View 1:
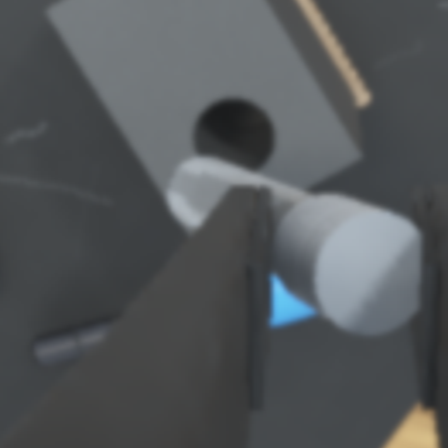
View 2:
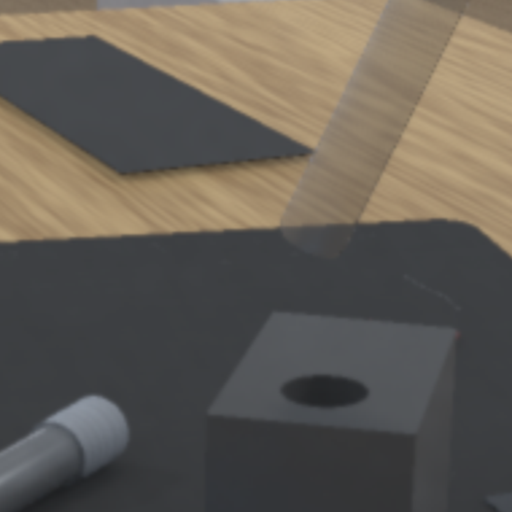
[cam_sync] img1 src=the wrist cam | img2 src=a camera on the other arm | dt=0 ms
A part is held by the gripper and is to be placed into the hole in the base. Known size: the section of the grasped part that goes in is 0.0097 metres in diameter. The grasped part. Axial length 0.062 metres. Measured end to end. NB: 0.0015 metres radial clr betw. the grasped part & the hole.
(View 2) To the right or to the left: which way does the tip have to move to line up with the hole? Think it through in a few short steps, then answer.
Tip at (309, 240), hole at (324, 391)
Gap along the axis ≈ 21.9 mm
Pushed straight in, it lands at (304, 387)
Its miss has a component of 20.3 px to the left
Scale that way ≈ 7.04 px/mm
Offset = 20.3 / 7.04 = 2.9 mm
Answer: Right
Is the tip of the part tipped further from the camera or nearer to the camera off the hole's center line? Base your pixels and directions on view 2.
Further
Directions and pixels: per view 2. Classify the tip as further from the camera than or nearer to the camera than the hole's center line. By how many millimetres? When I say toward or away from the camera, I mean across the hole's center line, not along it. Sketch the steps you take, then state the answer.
View 2: tip at (309, 240), hole at (324, 391)
View 1: tip at (200, 191), hole at (234, 137)
Let g be the gap along the axis, d the offset away from view 2's camera, and s the offset to the right in view 2
s ≈ -2.9 mm
In view 2 it looks 20.9 mm out along the axis: 0.93 g + 0.37 d = 20.9
In view 1 it looks -2.7 mm across the axis (right is positive): -0.81 d + 0.58 s = -2.7
Solving: g = 22.0 mm, d = 1.3 mm
Answer: Further, 1.3 mm
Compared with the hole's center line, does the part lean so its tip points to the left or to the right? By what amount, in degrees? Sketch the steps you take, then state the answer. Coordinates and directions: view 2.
Tip at (309, 240)
30 mm back along its center line: (401, 55)
If it were straight, that would be at (316, 29)
The difference has a component of 86.2 px to the right
At about 7.41 px/mm, that's 86.2 / 7.41 = 11.6 mm
Its rear end leans asin(11.6 / 30) = 23° that way, so its tip points to the left
Answer: Left, 23 deg
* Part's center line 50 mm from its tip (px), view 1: (329, 253)
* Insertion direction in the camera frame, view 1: [0.03, -0.19, 0.98]
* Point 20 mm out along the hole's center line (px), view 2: (329, 257)
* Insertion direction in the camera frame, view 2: [-0.06, 0.95, 0.30]
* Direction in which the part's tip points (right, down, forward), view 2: [-0.45, 0.84, 0.32]
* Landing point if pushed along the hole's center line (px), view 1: (214, 143)
